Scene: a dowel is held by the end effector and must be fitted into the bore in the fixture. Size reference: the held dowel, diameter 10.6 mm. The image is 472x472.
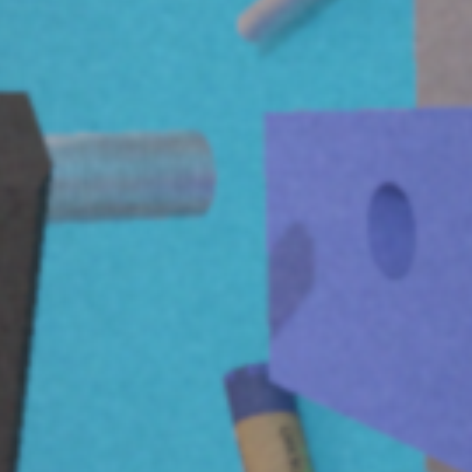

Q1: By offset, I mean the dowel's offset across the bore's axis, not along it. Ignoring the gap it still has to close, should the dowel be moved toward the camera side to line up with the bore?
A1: Yes
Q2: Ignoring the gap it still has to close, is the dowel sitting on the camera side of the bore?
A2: No
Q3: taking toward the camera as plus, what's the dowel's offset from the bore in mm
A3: -1.8 mm
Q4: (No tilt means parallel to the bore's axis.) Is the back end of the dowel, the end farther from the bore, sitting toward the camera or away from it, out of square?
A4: Toward the camera
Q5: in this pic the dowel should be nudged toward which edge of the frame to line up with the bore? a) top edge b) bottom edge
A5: b
